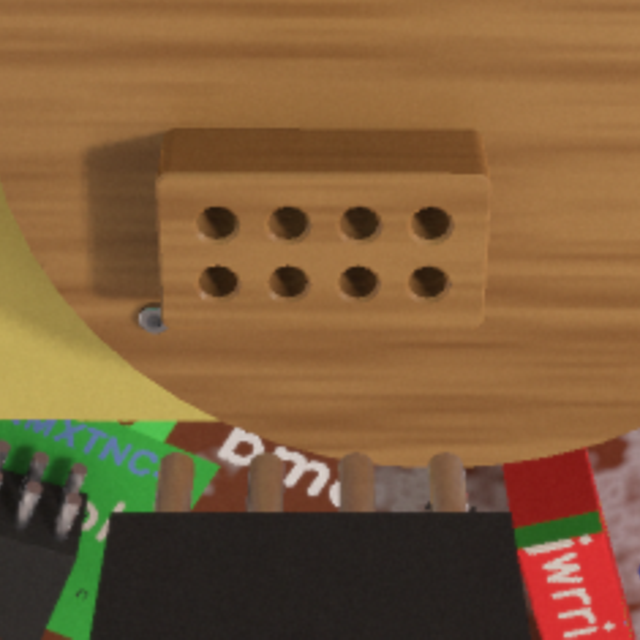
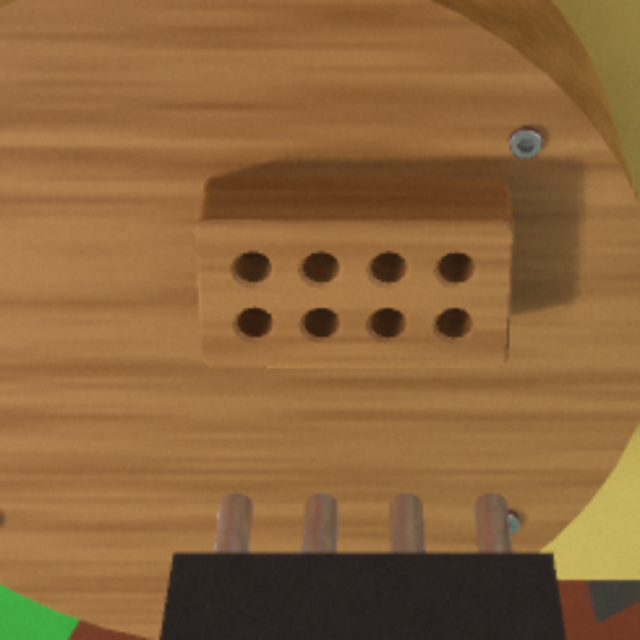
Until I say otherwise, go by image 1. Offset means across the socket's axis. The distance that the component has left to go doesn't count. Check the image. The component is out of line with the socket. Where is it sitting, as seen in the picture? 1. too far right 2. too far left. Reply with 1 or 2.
2
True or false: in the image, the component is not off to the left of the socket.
False
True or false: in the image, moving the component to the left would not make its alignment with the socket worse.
False
